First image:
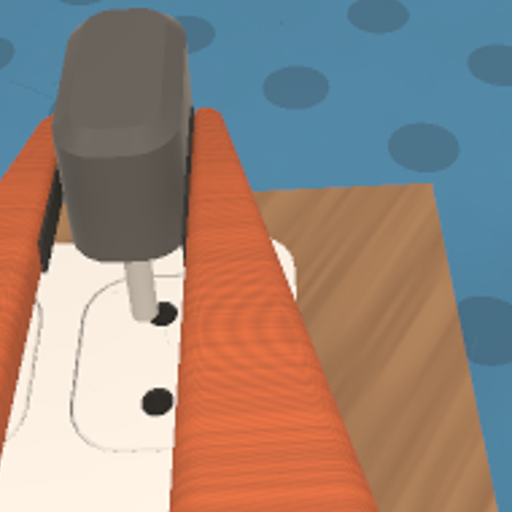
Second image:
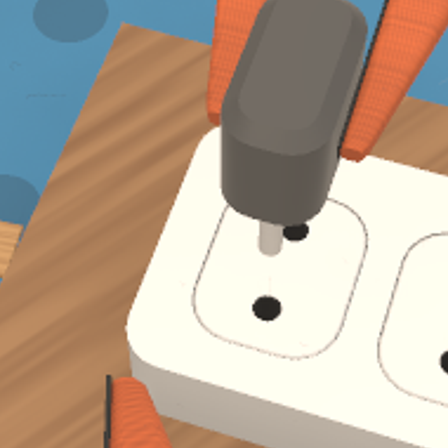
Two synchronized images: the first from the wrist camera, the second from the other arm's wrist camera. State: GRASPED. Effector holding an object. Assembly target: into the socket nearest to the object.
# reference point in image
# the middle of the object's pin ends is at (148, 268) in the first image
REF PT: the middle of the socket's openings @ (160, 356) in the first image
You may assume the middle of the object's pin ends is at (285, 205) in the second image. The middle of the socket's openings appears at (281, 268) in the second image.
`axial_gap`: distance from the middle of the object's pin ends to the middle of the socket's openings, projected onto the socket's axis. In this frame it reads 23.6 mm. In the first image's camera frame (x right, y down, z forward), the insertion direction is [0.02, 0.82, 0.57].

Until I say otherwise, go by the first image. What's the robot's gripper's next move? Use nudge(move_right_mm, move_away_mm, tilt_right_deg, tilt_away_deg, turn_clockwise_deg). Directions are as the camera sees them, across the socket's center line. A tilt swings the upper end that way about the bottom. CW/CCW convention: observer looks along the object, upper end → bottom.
nudge(0.0, 0.0, 0, 0, 0)
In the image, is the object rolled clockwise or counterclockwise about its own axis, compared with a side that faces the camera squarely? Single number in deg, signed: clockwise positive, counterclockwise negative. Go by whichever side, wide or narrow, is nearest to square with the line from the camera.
9
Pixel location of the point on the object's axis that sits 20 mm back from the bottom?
(136, 183)
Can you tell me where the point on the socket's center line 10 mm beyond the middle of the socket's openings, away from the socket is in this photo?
(155, 320)
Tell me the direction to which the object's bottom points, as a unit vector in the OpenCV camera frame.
[0.02, 0.82, 0.57]
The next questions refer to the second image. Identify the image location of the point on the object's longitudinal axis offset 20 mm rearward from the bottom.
(289, 144)
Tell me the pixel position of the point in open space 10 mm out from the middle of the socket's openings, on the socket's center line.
(282, 242)
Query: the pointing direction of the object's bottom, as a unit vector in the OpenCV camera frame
[0.00, 0.53, 0.85]
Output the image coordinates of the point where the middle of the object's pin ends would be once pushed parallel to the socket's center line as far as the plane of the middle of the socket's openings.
(280, 268)
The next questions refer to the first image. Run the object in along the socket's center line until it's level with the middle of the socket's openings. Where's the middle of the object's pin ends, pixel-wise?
(160, 356)
